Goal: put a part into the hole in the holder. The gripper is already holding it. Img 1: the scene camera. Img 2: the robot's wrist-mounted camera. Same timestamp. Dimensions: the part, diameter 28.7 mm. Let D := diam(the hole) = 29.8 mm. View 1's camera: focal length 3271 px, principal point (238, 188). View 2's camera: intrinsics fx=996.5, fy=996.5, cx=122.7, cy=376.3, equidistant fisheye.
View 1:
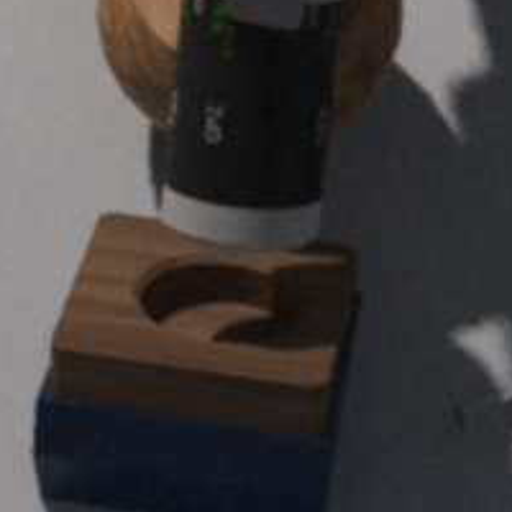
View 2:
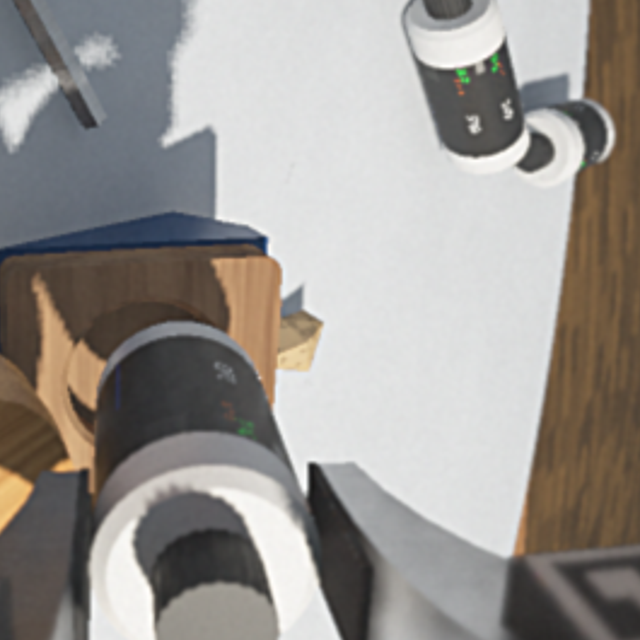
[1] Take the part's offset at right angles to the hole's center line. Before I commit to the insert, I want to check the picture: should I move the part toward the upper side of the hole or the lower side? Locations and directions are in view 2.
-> Move it toward the lower side in the picture.
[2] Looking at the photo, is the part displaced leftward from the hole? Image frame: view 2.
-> No
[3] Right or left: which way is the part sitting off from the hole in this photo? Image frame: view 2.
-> right
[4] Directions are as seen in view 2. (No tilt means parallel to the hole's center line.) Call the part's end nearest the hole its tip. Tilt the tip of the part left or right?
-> Left
